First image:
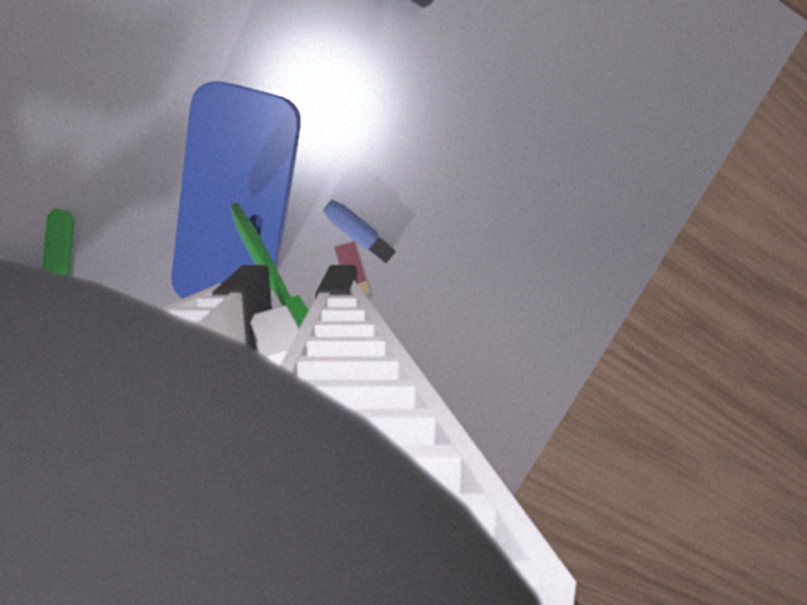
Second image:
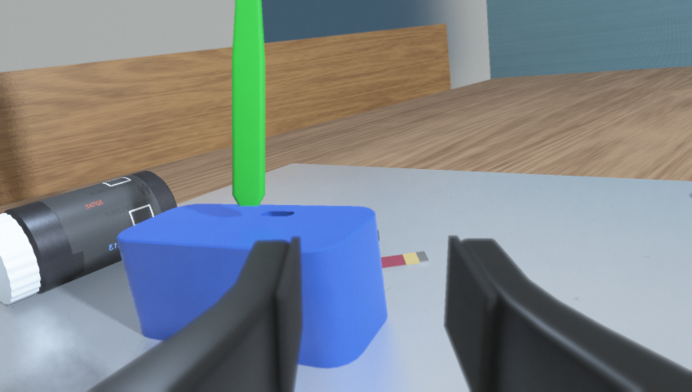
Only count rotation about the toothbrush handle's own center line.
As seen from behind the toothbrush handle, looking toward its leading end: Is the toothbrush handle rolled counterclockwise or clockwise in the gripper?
Counterclockwise
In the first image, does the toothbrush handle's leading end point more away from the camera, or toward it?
Away
